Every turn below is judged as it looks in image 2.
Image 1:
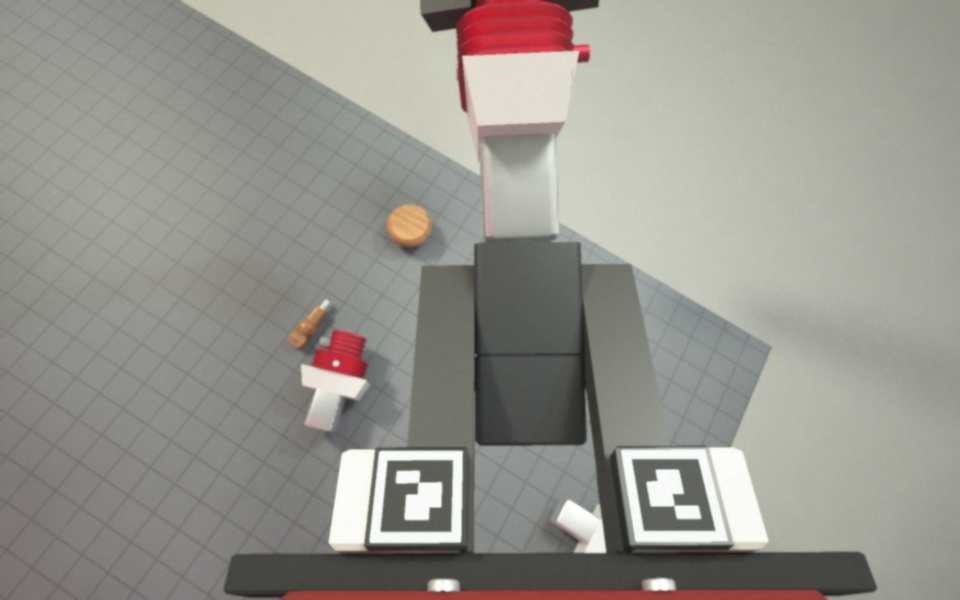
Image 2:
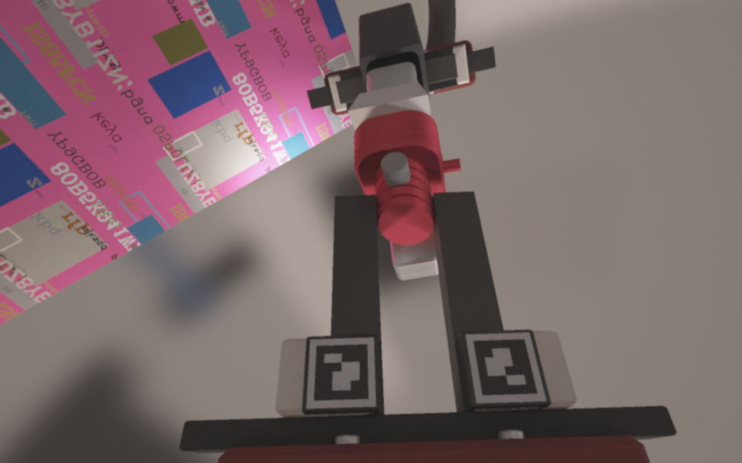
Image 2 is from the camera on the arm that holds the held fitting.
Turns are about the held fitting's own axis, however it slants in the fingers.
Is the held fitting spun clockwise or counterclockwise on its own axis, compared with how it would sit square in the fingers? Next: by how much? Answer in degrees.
counterclockwise, 11.8°

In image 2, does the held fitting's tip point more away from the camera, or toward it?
away

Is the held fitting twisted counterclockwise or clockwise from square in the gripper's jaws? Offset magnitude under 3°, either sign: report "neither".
counterclockwise
